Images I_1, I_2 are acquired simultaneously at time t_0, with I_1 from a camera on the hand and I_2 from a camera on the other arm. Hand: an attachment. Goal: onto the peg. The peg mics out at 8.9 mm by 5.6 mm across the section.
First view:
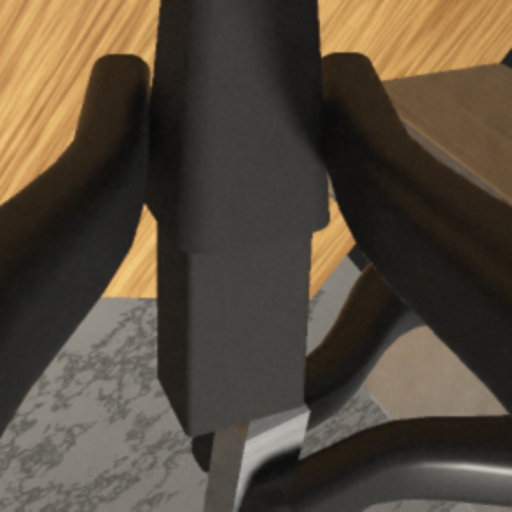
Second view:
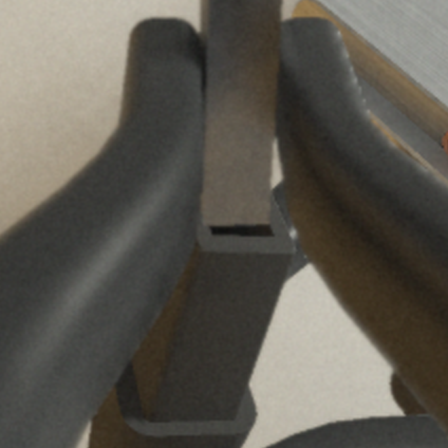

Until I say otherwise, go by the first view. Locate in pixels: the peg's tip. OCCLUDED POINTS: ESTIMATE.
(266, 398)

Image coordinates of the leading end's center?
(228, 391)

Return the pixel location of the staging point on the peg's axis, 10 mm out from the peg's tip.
(277, 338)

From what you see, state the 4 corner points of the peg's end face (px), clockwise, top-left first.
(237, 398), (281, 378), (295, 397), (250, 418)

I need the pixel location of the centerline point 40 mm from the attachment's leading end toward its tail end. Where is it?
(237, 40)

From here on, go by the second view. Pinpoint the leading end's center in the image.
(230, 201)

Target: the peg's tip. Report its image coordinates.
(231, 201)

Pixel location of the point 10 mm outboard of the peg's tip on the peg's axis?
(227, 283)

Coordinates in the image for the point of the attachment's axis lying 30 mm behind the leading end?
(163, 417)

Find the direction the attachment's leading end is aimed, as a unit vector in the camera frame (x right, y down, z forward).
[0.23, -0.88, -0.42]

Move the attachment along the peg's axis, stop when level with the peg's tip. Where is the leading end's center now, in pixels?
(232, 156)

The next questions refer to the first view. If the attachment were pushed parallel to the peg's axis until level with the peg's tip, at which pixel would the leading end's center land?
(223, 424)

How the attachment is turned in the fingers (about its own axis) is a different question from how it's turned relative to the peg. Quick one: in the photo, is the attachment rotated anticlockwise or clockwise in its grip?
It's rotated anticlockwise in its grip.

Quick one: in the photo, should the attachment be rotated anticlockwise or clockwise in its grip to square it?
It should be rotated clockwise in its grip.

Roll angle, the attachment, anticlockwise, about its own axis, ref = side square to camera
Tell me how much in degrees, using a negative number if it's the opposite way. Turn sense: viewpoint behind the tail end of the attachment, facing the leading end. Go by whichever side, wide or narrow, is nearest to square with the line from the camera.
24

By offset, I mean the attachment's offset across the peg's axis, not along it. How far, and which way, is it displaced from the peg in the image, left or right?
4.2 mm left

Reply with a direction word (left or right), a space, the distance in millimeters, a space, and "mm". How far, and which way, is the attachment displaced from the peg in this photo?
left 4.2 mm

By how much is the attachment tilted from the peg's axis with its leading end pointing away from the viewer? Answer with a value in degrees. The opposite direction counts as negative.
-11

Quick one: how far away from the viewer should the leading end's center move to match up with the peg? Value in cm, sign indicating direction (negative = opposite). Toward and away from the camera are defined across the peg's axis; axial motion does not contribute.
0.46

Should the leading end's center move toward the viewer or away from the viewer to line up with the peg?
Away

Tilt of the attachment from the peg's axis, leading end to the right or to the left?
Right

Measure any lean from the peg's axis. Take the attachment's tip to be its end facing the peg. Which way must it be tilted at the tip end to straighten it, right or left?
left

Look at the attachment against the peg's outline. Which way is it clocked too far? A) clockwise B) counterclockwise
A

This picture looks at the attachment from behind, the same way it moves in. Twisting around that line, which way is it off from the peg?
Clockwise.
